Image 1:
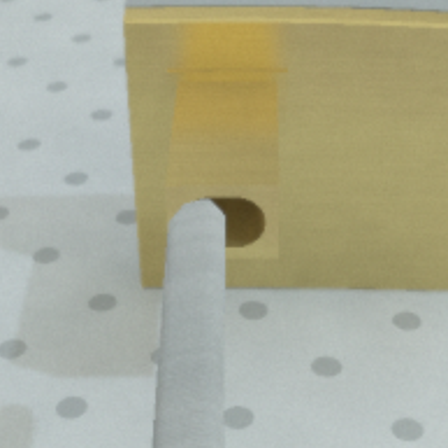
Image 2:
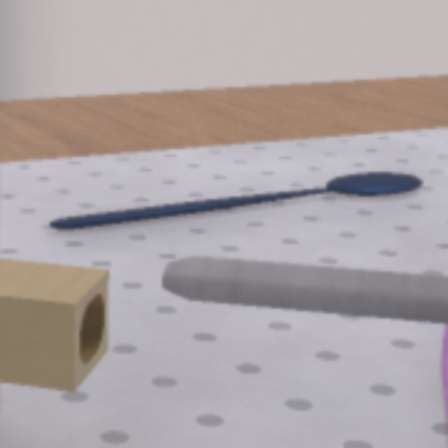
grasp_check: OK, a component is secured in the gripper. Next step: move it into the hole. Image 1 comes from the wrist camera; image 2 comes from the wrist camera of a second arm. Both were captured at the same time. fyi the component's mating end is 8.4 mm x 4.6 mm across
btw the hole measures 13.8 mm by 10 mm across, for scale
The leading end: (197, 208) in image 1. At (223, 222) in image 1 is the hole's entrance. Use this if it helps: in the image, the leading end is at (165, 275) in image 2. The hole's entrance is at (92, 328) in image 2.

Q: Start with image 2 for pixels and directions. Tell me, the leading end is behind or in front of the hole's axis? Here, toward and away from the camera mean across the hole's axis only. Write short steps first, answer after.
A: Image 2: leading end at (165, 275), hole at (92, 328)
Image 1: leading end at (197, 208), hole at (223, 222)
Let g be the gap along the axis, d the offset away from image 2's camera, and s the offset downward in image 2
s ≈ -9.4 mm
In image 2 it looks 10.1 mm out along the axis: 0.96 g + 0.27 d + 0.01 s = 10.1
In image 1 it looks -3.8 mm across the axis (right is positive): 0.96 d - 0.3 s = -3.8
Solving: g = 12.6 mm, d = -6.9 mm
Answer: In front
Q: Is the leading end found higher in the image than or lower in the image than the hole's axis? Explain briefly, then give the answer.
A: Leading end at (165, 275), hole at (92, 328)
Gap along the axis ≈ 12.6 mm
Pushed straight in, it lands at (86, 267)
Its miss has a component of 60.3 px toward the top of the picture
Scale that way ≈ 6.41 px/mm
Offset = 60.3 / 6.41 = 9.4 mm
Answer: Higher
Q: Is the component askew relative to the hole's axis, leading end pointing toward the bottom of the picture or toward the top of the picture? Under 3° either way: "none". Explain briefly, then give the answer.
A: Leading end at (165, 275)
30 mm back along its center line: (367, 293)
If it were straight, that would be at (366, 296)
The difference has a component of 3.2 px toward the top of the picture
At about 6.93 px/mm, that's 3.2 / 6.93 = 0.5 mm
Its tail end leans asin(0.5 / 30) = 1° that way, so its leading end points toward the bottom of the picture
Answer: none
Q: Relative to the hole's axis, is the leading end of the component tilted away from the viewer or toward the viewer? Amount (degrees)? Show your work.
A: If it were straight, the component would be seen about 77° from end-on
It's seen about 78° from end-on
Its tail end leans 78 - 77 = 1° away from the viewer, so its leading end points toward the viewer
Answer: 1° toward
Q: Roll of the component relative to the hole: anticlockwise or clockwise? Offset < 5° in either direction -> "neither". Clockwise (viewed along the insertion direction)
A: Anticlockwise
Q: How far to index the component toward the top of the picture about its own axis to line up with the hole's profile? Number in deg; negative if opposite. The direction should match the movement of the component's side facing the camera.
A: 16
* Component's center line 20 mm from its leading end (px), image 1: (193, 290)
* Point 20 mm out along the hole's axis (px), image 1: (220, 299)
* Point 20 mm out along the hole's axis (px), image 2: (215, 343)
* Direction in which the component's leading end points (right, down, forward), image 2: [-0.96, -0.05, 0.27]
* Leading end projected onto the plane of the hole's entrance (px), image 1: (200, 164)
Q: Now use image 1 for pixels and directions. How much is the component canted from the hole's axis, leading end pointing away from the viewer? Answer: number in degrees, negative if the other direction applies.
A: 1
